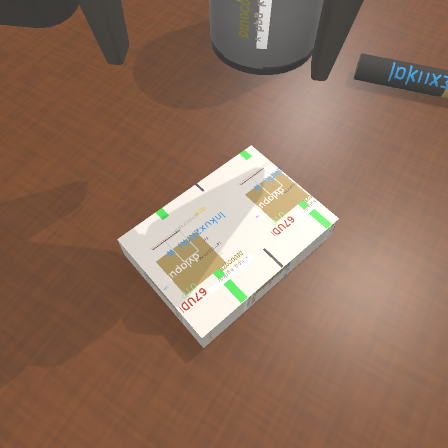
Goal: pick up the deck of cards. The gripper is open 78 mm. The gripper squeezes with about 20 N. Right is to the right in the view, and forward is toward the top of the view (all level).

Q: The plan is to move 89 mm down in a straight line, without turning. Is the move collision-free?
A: No.
